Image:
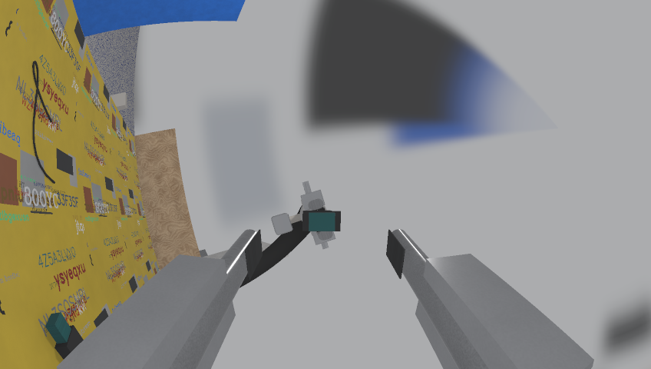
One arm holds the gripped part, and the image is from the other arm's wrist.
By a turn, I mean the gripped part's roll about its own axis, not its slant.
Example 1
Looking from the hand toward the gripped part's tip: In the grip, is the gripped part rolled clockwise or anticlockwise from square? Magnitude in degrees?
18° anticlockwise
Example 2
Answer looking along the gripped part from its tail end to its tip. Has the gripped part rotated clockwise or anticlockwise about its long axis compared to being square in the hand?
Anticlockwise
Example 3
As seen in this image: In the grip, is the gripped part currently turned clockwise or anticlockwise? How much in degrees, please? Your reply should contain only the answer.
18° clockwise
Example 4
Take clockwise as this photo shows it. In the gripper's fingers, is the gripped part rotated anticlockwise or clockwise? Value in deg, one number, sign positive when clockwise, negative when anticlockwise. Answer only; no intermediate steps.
18
